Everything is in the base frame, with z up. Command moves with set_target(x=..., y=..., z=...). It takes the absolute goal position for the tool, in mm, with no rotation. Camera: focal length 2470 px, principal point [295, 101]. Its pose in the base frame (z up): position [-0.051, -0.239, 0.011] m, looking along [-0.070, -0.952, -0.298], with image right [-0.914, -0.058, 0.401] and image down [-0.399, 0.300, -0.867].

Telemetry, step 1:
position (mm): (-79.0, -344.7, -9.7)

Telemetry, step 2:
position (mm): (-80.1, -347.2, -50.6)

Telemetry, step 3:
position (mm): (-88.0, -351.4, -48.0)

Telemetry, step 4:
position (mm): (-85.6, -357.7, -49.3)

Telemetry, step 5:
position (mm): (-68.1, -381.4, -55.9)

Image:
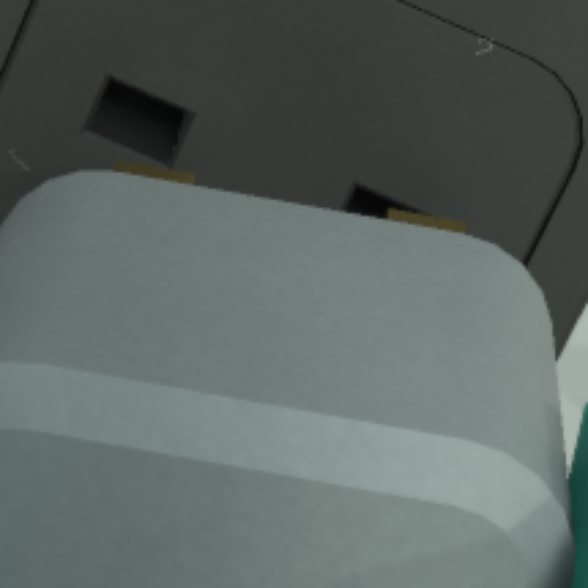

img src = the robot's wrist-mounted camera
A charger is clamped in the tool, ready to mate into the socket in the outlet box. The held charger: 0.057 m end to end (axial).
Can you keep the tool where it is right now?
set_target(x=-68.1, y=-381.4, z=-55.9)
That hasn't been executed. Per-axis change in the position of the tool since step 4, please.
(17.5, -23.7, -6.6)
